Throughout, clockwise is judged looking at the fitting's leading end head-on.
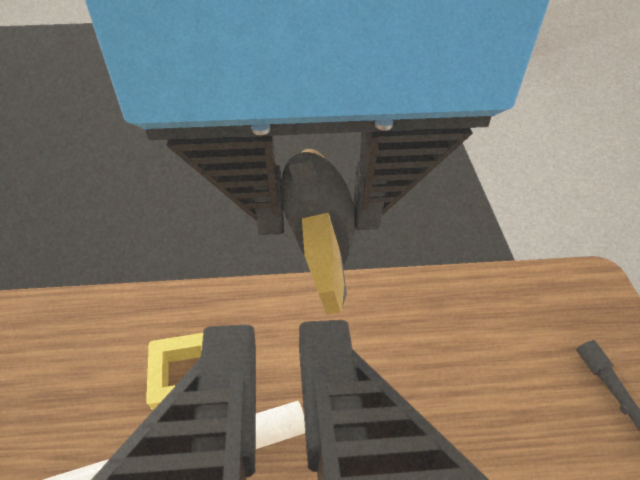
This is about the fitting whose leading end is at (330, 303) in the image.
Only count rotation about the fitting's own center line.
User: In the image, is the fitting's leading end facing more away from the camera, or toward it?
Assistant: toward
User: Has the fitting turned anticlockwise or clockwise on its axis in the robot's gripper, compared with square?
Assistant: anticlockwise
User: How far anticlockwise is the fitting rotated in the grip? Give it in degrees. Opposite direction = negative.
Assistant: 13
